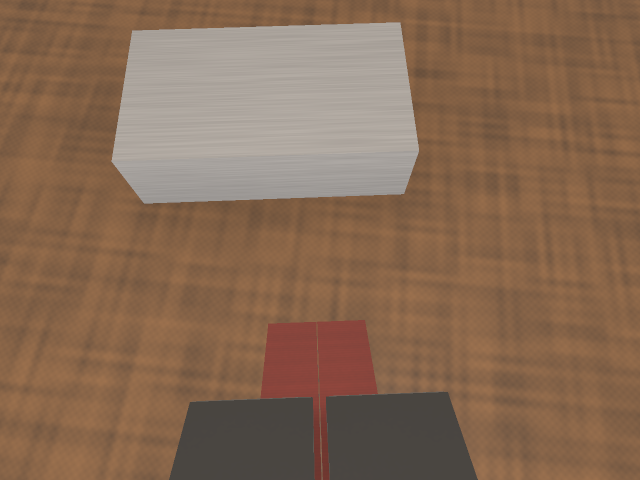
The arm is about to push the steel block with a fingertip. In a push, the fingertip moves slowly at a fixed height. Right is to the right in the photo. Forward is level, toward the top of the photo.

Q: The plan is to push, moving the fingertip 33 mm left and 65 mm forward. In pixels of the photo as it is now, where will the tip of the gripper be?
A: [198, 108]

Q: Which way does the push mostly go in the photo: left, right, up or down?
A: up

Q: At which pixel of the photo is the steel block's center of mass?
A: [270, 113]

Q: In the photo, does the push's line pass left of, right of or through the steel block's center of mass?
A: Left of it

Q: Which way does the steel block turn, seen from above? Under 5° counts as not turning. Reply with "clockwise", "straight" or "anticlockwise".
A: clockwise
